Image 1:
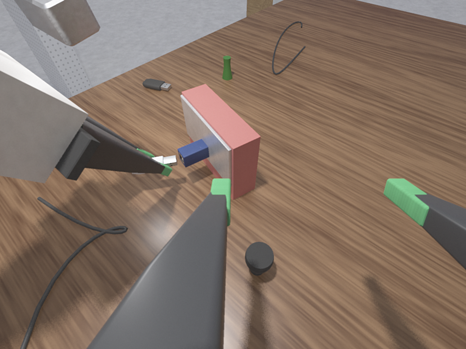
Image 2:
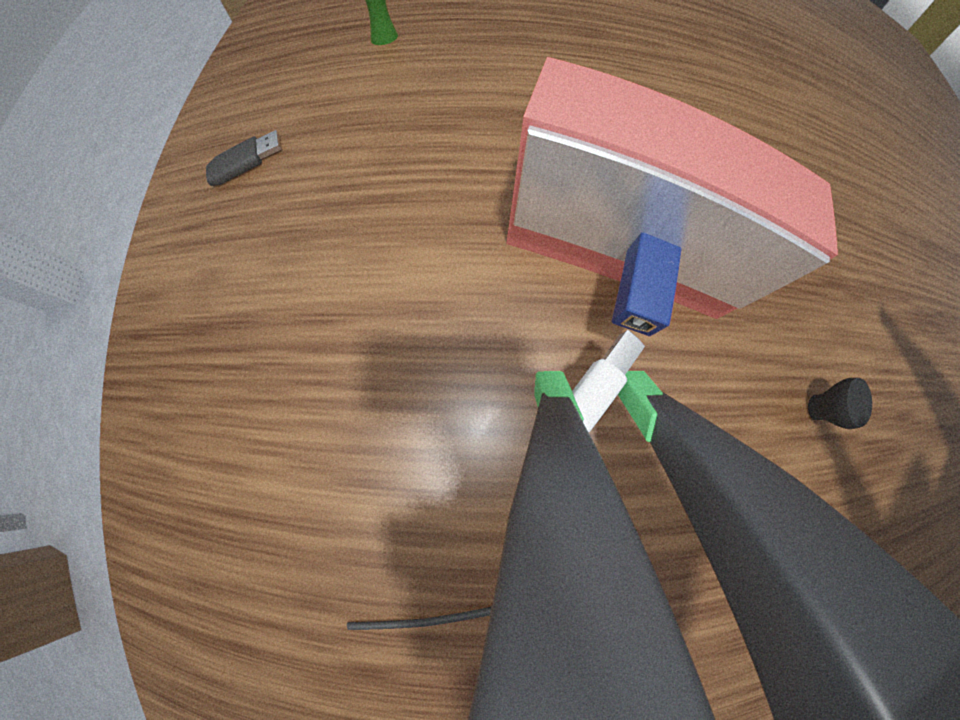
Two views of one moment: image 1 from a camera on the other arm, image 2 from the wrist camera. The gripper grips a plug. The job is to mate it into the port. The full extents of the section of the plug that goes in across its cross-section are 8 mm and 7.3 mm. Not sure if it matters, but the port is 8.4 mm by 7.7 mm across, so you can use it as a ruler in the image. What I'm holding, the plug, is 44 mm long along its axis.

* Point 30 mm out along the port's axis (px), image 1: (152, 171)
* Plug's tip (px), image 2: (632, 339)
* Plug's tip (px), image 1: (176, 160)
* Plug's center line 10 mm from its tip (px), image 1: (166, 162)

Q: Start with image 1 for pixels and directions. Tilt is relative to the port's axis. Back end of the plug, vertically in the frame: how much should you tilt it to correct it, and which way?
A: 14°, down

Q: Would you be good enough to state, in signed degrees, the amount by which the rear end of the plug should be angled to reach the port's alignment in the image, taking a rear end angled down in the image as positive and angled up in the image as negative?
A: +14°
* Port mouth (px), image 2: (639, 324)
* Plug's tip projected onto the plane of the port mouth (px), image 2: (636, 324)
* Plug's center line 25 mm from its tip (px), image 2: (584, 405)
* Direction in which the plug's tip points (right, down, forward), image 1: [0.98, -0.18, 0.09]

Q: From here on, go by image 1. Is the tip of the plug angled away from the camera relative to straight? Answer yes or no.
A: no

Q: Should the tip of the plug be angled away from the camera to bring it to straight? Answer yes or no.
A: yes
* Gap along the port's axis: 4.9 mm

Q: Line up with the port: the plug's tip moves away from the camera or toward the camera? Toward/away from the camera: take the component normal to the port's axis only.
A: Toward
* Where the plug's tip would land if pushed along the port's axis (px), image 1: (181, 158)
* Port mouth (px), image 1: (181, 158)

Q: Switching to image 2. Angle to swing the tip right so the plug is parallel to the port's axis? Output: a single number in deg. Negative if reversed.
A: -21

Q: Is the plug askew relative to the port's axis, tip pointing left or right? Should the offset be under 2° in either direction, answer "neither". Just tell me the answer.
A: Right
